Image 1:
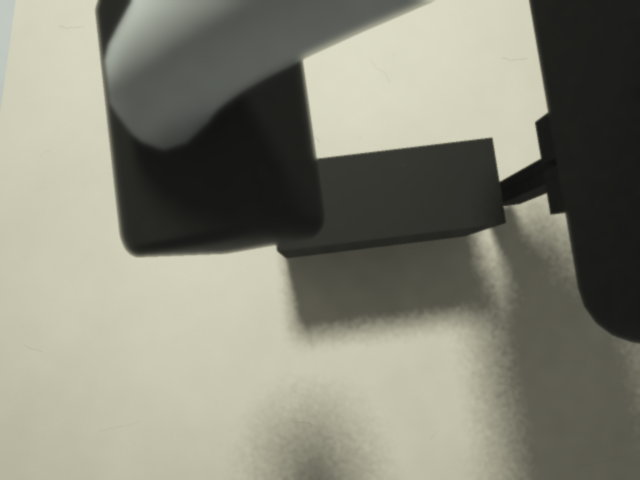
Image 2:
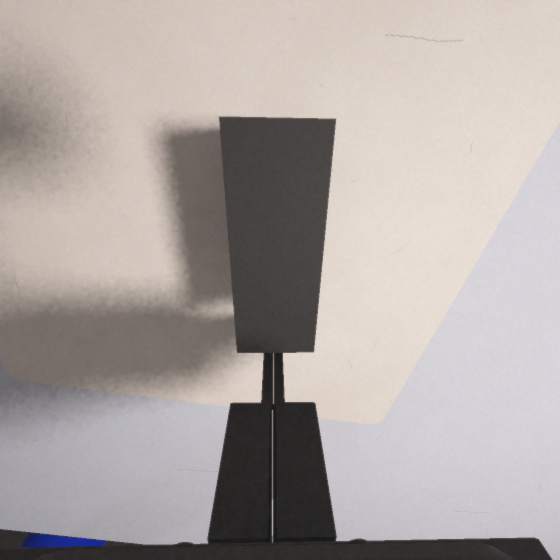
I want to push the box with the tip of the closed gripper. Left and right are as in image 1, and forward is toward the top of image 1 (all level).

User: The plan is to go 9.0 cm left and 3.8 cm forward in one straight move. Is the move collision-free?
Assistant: No
